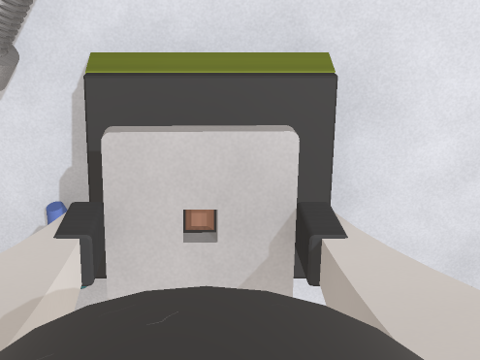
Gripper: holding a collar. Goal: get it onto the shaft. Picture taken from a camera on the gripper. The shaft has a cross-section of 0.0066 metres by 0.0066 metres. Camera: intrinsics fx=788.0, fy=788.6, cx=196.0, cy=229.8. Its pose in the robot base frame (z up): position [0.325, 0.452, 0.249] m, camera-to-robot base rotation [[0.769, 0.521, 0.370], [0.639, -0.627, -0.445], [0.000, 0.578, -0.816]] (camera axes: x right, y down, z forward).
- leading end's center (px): (199, 216)
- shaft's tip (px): (199, 218)
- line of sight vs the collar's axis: 18.0 degrees
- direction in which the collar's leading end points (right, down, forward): [-0.03, -0.32, 0.95]
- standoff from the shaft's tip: 2 mm
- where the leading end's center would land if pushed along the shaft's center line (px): (199, 214)

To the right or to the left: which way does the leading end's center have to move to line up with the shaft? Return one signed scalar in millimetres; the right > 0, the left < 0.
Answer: 0

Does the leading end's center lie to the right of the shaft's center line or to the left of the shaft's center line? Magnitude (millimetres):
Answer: 0 mm

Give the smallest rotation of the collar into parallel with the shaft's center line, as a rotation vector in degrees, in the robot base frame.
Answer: [1, -1, 0]

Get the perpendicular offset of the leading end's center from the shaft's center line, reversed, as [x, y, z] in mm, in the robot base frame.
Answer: [0.6, -0.6, 0.2]

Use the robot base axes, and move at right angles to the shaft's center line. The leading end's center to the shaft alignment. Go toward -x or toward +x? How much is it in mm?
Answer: +x, 1 mm
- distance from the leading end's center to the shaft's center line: 1 mm
